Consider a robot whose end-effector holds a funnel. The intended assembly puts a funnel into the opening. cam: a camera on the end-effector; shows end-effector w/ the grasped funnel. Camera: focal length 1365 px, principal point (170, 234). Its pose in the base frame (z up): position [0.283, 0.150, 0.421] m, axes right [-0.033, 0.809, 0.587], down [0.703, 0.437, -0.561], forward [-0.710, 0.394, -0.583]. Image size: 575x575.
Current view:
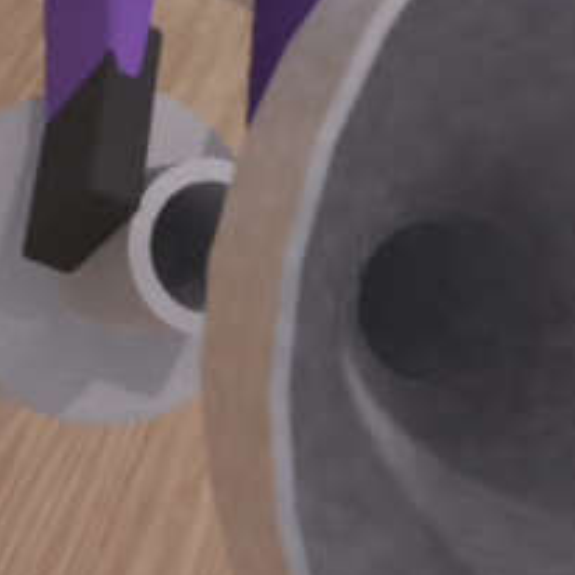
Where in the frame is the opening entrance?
(211, 247)
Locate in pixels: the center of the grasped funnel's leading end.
(257, 271)
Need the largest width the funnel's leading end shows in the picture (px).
107 px
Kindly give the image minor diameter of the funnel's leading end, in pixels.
100 px
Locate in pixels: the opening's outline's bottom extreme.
(213, 314)
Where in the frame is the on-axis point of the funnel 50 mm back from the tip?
(474, 308)
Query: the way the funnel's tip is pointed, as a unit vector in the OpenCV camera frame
[-0.27, -0.03, 0.96]
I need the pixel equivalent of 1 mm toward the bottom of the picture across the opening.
7.7
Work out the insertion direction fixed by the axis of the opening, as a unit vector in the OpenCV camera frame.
[-0.41, 0.03, 0.91]
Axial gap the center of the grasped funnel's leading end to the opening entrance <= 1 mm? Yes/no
no
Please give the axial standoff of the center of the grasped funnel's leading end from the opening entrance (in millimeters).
25.5 mm
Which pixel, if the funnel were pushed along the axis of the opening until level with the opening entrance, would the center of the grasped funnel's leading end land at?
(164, 273)
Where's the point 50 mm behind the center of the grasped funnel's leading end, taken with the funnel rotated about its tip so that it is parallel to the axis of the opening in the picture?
(557, 267)
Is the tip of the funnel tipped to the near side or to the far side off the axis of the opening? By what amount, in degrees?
far side, 8.7 degrees
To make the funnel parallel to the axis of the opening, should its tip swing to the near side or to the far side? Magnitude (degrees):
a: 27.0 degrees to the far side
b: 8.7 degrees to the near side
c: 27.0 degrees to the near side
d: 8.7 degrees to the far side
b
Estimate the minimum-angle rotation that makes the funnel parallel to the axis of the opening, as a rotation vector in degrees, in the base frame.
[-5, -7, 4]
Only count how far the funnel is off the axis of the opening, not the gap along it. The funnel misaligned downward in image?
Yes
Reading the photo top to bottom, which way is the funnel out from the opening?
Toward the bottom
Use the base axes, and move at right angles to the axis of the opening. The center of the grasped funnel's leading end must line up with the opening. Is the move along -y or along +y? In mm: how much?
+y, 4.7 mm
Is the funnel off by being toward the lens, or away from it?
Toward the lens, 6.9 mm.
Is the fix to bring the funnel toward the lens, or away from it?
Away from the lens, 6.9 mm.
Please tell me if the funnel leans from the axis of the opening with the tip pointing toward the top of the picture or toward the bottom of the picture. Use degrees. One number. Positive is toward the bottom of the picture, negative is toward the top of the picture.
-3.3
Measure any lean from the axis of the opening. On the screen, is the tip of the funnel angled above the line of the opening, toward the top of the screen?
Yes
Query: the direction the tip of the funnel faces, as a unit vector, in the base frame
[-0.70, 0.15, -0.70]
